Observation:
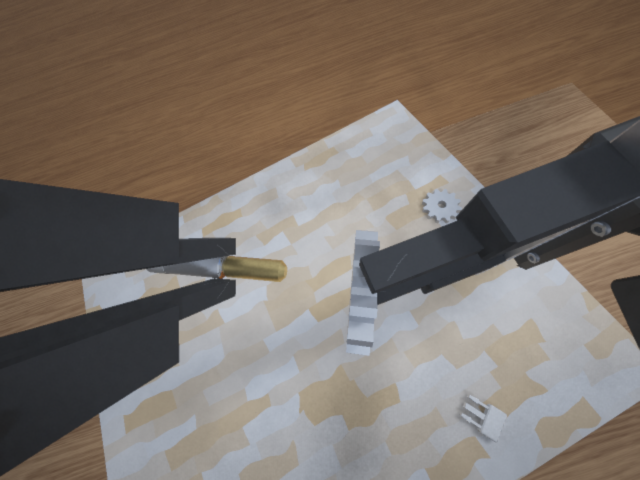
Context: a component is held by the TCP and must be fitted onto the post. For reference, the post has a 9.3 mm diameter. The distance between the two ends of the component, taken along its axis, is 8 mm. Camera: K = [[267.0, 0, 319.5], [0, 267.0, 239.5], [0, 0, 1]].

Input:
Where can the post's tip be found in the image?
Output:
(285, 271)
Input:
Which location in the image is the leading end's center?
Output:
(351, 288)
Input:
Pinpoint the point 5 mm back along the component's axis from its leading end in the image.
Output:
(363, 290)
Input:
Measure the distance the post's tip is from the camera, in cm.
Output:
11.3 cm
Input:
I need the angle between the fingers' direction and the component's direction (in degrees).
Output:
27°
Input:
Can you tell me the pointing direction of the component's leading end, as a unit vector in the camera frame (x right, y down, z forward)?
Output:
[-0.99, -0.08, 0.12]
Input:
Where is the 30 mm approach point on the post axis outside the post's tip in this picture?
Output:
(358, 277)
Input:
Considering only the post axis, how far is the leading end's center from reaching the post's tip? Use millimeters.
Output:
27.5 mm
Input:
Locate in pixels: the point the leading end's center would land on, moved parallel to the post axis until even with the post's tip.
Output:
(283, 282)
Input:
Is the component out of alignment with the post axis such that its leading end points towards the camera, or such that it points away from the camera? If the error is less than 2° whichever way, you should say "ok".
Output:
ok
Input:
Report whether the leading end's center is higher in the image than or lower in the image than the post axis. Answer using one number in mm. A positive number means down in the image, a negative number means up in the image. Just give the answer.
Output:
4.6
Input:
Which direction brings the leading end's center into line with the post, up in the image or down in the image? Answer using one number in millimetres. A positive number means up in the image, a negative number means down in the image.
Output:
4.6
